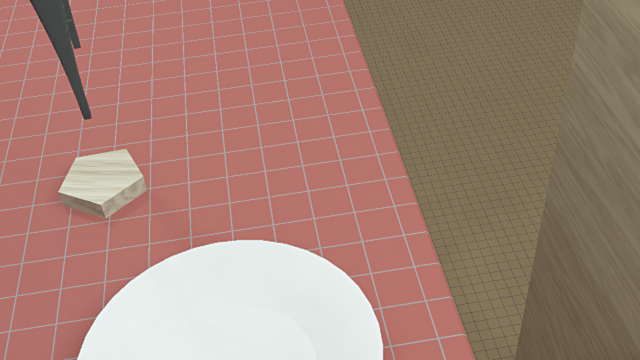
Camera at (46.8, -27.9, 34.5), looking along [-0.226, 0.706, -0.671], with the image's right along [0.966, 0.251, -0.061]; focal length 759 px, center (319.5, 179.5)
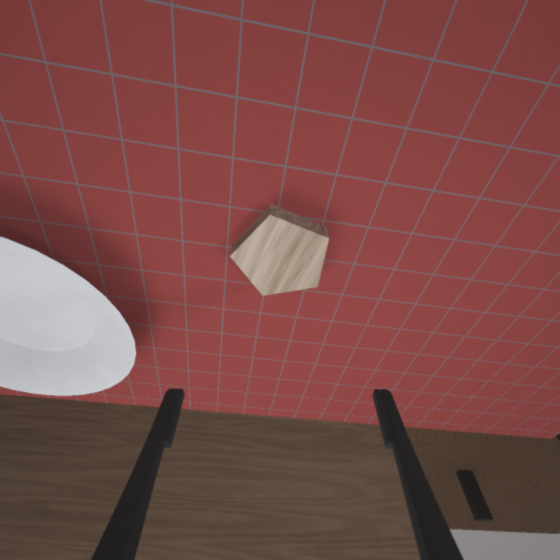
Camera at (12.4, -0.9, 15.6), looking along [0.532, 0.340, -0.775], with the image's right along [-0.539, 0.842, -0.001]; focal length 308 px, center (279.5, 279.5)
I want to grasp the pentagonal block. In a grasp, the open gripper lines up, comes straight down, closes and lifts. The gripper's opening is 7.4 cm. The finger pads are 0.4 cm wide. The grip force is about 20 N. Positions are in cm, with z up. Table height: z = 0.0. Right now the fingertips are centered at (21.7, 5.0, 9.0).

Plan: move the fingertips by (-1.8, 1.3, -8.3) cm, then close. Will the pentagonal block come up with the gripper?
No

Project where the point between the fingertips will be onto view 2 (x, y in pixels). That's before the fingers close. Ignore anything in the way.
(313, 254)

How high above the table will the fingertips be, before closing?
0.7 cm

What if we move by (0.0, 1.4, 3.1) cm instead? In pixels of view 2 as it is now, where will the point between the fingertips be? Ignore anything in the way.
(314, 488)

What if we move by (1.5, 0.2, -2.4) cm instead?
(265, 362)

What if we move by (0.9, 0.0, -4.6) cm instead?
(269, 319)

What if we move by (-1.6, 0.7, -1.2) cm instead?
(314, 352)
